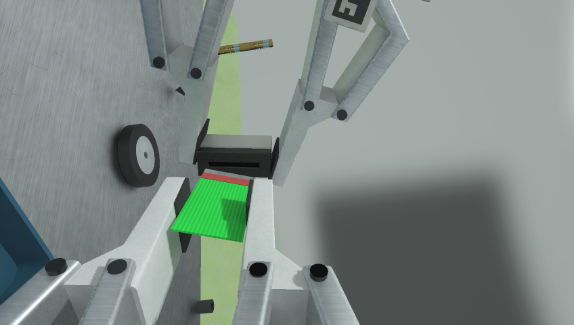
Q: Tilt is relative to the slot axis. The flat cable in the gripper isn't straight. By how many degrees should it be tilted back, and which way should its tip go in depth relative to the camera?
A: 6°, tip toward the camera

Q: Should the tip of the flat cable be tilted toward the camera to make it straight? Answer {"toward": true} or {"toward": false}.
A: {"toward": true}

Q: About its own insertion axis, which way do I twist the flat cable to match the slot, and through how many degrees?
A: Counterclockwise, through 10 degrees.

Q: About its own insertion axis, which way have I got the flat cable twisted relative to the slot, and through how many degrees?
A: Clockwise, through 10 degrees.

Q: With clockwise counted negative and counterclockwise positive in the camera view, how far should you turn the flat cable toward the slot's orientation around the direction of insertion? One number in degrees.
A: +10°

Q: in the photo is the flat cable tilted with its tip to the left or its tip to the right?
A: right

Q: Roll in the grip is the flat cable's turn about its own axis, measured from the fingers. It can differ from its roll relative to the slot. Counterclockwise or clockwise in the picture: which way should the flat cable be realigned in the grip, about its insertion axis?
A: counterclockwise

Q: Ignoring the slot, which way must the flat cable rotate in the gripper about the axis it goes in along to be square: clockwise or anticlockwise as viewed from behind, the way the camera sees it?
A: anticlockwise

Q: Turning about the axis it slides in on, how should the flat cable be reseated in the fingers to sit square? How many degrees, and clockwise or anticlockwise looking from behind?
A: 10 degrees anticlockwise
